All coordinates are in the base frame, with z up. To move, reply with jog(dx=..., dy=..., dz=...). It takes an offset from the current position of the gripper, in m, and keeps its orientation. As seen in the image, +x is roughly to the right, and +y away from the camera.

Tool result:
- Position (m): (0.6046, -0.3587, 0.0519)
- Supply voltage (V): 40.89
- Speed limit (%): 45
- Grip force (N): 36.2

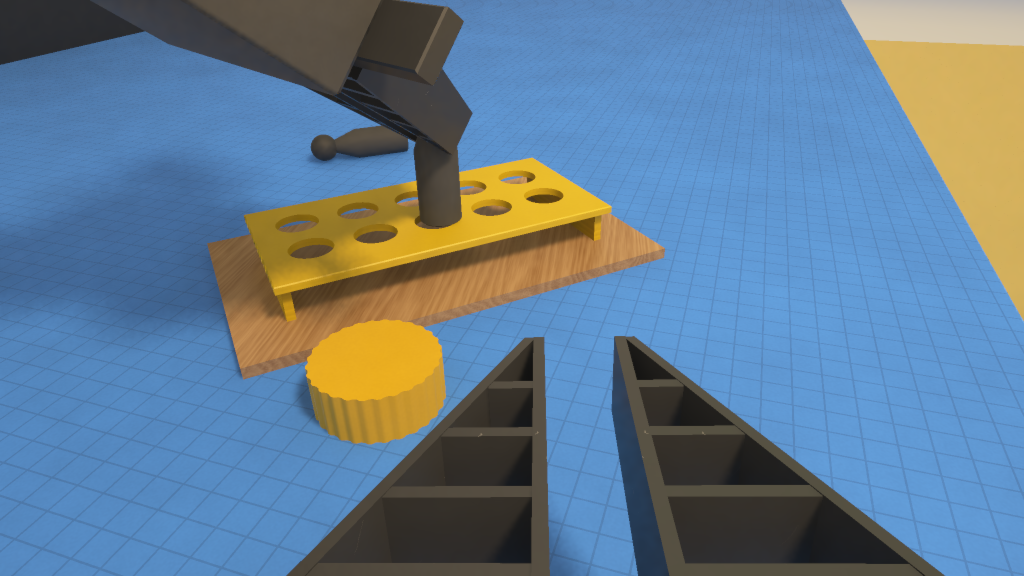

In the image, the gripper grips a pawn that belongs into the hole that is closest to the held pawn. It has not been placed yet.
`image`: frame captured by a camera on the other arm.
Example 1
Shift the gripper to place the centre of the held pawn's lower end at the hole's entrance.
jog(dx=-0.0020, dy=-0.0008, dz=-0.0002)
